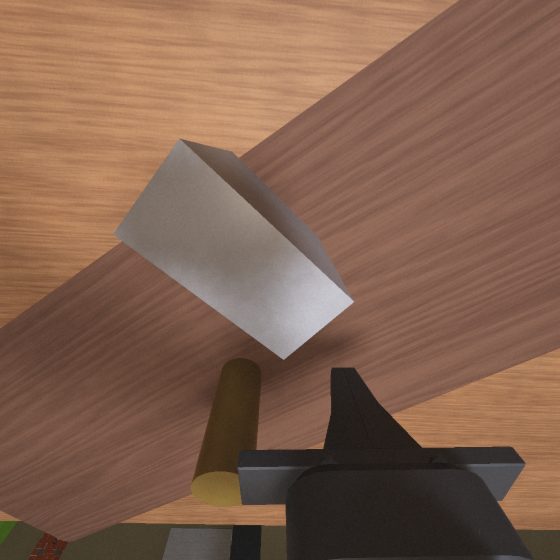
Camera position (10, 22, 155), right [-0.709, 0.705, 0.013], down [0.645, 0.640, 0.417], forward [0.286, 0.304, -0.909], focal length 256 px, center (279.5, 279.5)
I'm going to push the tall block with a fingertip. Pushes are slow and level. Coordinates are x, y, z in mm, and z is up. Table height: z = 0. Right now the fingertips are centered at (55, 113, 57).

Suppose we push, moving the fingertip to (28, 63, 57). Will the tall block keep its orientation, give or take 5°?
No
